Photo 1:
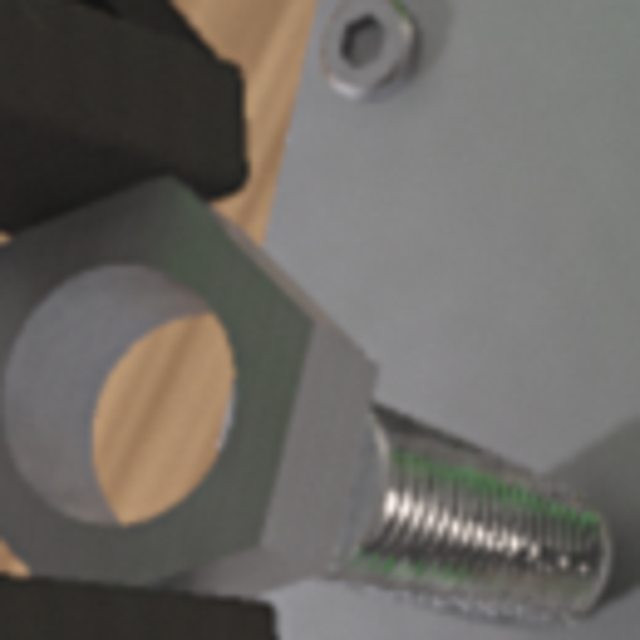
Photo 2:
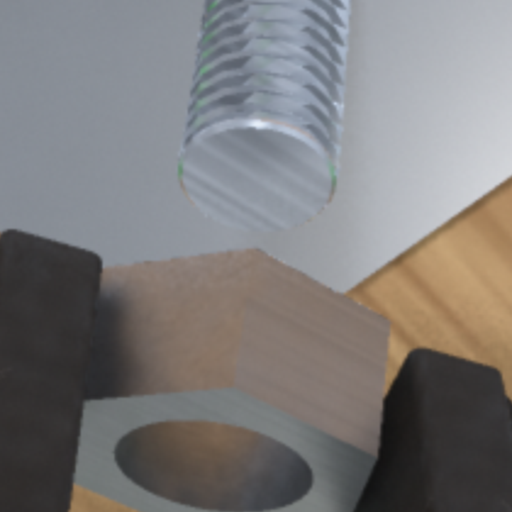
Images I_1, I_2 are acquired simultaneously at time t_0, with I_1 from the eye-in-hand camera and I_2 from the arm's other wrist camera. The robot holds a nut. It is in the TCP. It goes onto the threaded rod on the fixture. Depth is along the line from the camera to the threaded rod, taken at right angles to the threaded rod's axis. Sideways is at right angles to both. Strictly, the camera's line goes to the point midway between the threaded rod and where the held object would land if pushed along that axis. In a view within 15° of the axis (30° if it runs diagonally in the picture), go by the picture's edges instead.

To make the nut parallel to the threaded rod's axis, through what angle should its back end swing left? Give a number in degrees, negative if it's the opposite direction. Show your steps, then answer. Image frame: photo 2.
Leading end at (234,333)
10 mm back along its center line: (209,494)
If it were straight, that would be at (216,483)
The difference has a component of 5.9 px left
At about 19.04 px/mm, that's 5.9 / 19.04 = 0.3 mm
Its back end leans asin(0.3 / 10) = 2° that way, so its leading end points right
Answer: -2
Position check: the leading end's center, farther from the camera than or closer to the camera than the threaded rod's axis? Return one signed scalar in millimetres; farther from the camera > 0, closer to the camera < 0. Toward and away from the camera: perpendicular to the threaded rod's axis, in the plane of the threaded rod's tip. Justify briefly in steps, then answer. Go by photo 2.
Photo 2: leading end at (234,333), threaded rod at (256,181)
Photo 1: leading end at (198,435), threaded rod at (301,476)
Let g be the gap along the axis, d the offset away from photo 2's camera, and s the offset to the right in photo 2
s ≈ -0.2 mm
In photo 2 it looks 8.6 mm out along the axis: 0.73 g + 0.69 d = 8.6
In photo 1 it looks 5.0 mm out along the axis: 0.5 g - 0.68 d + 0.54 s = 5.0
Solving: g = 11.1 mm, d = 0.7 mm
Answer: 0.7
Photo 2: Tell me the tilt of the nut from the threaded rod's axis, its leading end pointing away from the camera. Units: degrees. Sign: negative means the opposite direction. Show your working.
If it were straight, the nut would be seen about 52° from end-on
It's seen about 59° from end-on
Its back end leans 59 - 52 = 7° farther from the camera, so its leading end points closer to the camera
Answer: -7
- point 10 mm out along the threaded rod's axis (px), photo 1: (199,441)
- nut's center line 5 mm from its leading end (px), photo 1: (151,412)
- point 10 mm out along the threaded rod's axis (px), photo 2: (241,310)
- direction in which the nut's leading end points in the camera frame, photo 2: [0.14, -0.84, 0.52]
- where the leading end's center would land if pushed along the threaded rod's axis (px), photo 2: (252,188)
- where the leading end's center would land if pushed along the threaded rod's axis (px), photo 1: (313,475)
